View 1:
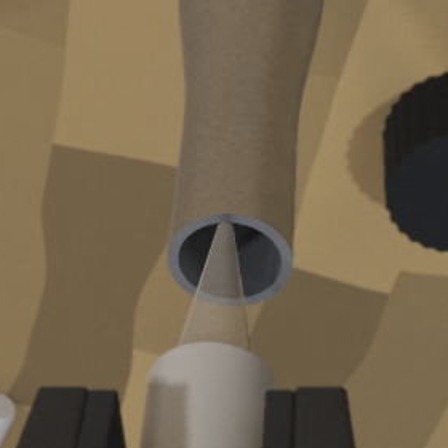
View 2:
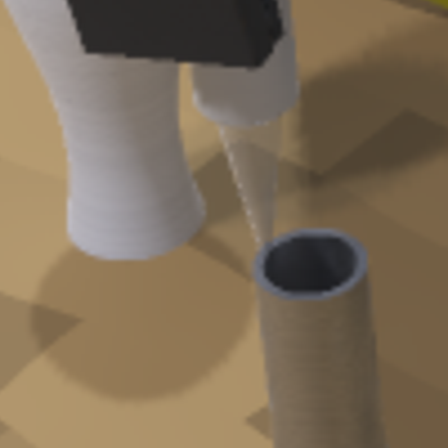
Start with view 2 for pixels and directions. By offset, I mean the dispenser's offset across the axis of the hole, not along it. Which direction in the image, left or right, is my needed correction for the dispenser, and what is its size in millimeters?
Right, 5.3 mm
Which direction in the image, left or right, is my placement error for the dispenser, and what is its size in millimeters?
Left, 5.3 mm
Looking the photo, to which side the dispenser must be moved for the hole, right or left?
Right
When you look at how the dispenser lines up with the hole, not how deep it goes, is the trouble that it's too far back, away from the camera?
Yes
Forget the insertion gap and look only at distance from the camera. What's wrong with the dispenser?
Too far from the camera.
